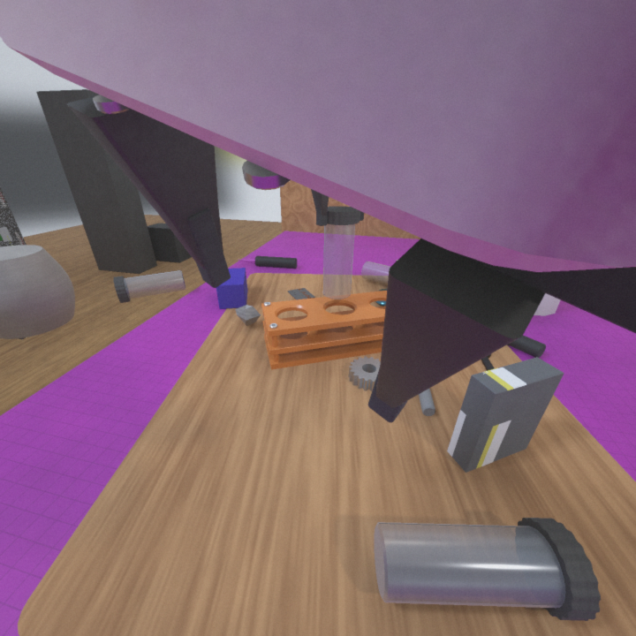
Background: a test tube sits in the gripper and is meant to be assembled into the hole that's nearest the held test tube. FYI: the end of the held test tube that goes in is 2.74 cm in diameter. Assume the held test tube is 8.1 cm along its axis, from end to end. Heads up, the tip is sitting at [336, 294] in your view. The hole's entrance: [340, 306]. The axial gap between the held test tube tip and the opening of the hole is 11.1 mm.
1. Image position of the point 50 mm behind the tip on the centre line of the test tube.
[338, 244]
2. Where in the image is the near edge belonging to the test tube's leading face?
[336, 299]
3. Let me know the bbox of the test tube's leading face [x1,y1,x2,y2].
[324, 289, 349, 299]
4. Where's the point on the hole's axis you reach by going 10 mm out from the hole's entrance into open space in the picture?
[340, 297]
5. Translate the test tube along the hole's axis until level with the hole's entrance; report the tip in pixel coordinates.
[336, 304]
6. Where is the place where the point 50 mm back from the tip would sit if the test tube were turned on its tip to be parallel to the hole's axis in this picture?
[338, 244]
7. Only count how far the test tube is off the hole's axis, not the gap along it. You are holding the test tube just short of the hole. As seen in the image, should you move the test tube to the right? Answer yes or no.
Yes
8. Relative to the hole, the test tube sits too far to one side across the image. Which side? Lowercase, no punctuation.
left
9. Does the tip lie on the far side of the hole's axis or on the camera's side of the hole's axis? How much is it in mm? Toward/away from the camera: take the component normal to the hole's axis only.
Can't tell exactly from this view: somewhere between 2 mm to the camera's side and 8 mm to the far side. I'd look again from closer, or from another side.
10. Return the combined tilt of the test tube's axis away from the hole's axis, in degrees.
0 deg
